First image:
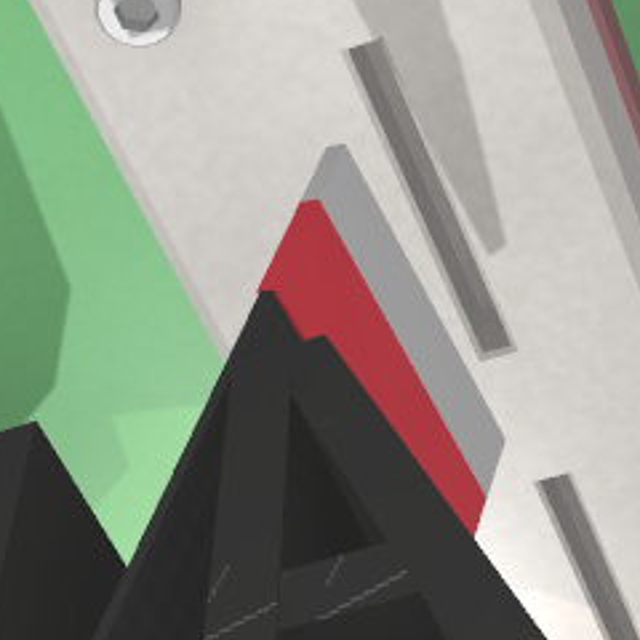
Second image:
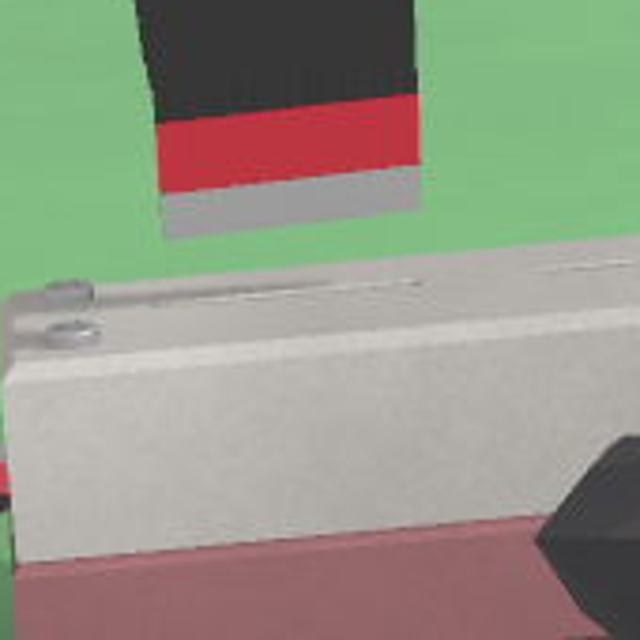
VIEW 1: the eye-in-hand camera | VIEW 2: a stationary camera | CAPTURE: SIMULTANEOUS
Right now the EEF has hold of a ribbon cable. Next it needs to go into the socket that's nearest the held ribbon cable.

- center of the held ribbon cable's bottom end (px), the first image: (420, 299)
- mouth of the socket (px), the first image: (433, 207)
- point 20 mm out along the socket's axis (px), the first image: (440, 483)
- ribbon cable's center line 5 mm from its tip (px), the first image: (392, 372)
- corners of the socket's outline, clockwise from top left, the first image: (347, 52), (378, 42), (511, 348), (483, 356)
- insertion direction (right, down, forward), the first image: [0.02, -0.55, 0.84]
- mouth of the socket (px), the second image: (283, 293)
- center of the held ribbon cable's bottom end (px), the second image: (292, 222)
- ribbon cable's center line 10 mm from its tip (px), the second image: (286, 107)
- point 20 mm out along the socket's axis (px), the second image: (263, 37)
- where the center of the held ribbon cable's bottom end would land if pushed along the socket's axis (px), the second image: (298, 296)
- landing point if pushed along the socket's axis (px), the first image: (419, 229)

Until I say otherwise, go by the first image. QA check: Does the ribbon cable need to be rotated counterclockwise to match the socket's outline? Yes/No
No

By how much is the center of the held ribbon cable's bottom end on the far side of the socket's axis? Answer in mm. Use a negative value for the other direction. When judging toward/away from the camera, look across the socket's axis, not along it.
1.4

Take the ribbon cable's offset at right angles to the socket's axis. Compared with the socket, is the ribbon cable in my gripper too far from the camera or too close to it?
It's too far from the camera.

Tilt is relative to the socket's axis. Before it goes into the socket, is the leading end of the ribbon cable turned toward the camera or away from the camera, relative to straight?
toward

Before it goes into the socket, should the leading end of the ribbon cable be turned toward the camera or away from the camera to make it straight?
away

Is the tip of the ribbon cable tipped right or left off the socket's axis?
right

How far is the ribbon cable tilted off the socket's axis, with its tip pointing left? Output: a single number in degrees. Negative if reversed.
-16

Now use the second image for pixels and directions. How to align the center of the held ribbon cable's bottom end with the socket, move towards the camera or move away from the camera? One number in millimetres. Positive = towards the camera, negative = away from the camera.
-1.1

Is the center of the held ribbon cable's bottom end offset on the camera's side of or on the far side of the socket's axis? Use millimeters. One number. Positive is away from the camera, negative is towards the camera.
-1.1
